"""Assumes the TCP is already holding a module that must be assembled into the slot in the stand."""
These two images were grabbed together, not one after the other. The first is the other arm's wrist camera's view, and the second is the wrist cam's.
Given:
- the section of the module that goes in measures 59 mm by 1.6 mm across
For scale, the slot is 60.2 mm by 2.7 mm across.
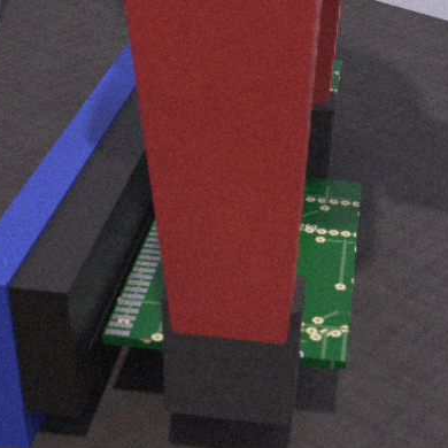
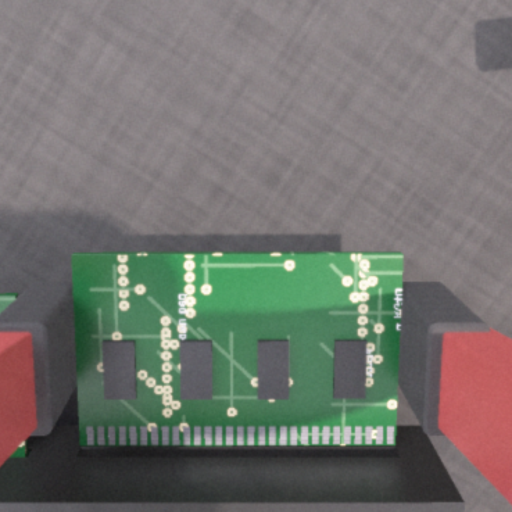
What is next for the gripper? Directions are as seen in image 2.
It's lined up and straight, so push it straight in.
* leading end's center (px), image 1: (145, 241)
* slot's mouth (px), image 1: (135, 242)
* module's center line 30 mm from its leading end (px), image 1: (314, 258)
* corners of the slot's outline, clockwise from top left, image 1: (170, 161), (170, 173), (89, 348), (88, 334)
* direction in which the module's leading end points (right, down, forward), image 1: [-0.99, -0.11, 0.06]
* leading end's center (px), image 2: (237, 443)
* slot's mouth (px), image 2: (238, 451)
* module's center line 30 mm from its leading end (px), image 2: (237, 291)
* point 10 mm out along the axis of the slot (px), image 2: (238, 402)
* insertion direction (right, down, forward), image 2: [0.00, 0.99, 0.15]
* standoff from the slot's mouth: 2 mm
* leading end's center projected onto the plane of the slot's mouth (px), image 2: (237, 452)
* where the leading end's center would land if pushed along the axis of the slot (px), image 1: (135, 240)
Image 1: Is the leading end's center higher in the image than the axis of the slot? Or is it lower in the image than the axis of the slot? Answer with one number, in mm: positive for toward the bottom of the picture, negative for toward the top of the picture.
0
